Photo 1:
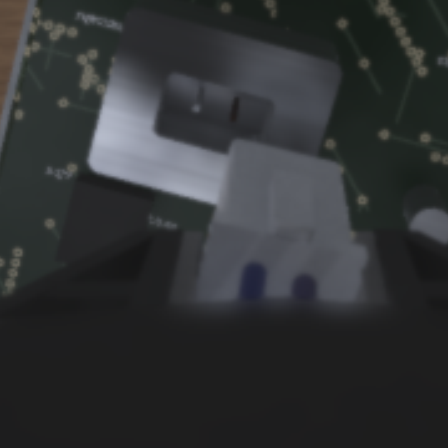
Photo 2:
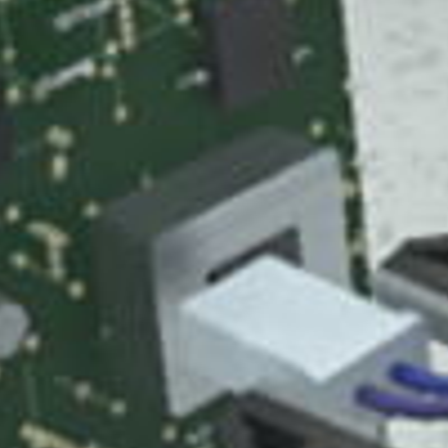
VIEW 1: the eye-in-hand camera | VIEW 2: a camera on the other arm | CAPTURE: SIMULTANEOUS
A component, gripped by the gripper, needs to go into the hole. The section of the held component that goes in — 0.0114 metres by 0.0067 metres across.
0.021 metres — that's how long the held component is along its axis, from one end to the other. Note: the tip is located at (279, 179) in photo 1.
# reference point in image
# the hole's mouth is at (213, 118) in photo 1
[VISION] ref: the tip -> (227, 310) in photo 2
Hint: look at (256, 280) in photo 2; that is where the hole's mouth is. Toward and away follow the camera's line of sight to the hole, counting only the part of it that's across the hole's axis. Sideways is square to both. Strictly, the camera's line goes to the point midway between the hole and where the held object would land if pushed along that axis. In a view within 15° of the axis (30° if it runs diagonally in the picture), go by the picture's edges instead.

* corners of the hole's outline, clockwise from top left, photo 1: (168, 71), (277, 101), (258, 164), (150, 134)
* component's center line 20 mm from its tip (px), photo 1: (279, 276)
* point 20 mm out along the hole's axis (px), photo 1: (196, 193)
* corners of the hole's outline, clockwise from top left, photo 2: (204, 271), (298, 221), (305, 288), (212, 340)
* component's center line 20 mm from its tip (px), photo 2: (374, 381)
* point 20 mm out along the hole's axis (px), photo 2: (400, 346)
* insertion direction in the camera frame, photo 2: [-0.71, -0.16, 0.68]
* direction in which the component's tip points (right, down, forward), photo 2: [-0.71, -0.16, 0.69]
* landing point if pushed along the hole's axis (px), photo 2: (189, 291)
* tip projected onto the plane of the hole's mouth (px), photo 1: (279, 159)

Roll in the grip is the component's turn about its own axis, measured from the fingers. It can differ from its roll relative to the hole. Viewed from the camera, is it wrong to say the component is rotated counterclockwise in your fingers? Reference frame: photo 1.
Yes

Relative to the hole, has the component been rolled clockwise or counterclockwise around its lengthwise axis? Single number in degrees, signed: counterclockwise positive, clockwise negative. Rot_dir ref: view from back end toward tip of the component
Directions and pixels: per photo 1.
1

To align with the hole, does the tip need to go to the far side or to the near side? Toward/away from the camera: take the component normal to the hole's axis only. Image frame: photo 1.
near side

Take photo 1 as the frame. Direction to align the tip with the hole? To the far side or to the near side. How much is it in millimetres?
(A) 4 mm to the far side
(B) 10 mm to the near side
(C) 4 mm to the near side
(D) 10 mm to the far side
C

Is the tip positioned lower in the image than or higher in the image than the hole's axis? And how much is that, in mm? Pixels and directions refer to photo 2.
lower, 4 mm
